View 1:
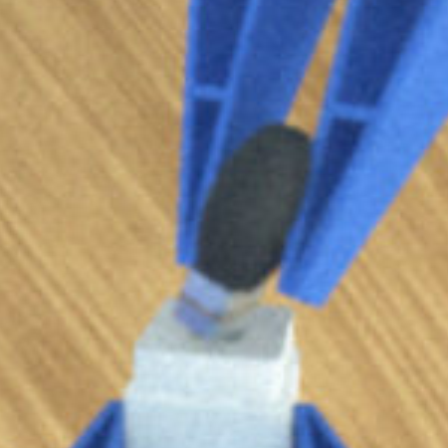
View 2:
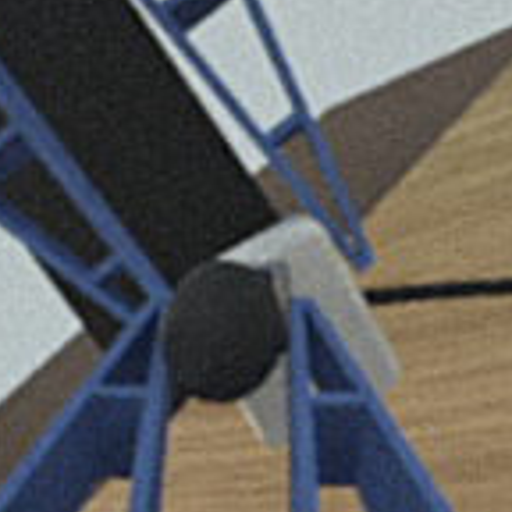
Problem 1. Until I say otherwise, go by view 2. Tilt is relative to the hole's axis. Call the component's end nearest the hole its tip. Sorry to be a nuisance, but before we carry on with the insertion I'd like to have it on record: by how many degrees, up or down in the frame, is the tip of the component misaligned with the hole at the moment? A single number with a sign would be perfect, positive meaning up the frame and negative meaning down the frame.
+3°

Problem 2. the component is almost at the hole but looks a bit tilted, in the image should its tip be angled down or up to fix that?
its tip should be angled down.

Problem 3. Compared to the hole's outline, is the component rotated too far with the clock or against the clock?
with

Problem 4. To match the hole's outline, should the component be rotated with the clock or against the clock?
against

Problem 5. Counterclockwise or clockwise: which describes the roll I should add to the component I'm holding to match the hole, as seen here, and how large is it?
Counterclockwise, 21°.

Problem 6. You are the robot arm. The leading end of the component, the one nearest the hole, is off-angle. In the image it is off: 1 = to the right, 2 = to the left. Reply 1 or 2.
1

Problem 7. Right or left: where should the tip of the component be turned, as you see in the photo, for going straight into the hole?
left

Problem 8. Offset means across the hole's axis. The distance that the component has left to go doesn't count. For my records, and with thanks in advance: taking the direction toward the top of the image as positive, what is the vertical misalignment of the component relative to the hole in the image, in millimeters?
+7 mm

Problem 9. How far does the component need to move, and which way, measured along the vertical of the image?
7 mm toward the bottom

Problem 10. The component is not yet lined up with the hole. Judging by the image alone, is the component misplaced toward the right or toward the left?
Toward the left

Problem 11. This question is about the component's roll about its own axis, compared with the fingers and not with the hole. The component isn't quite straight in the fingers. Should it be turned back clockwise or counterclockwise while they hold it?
It should be turned back clockwise, 11 degrees.
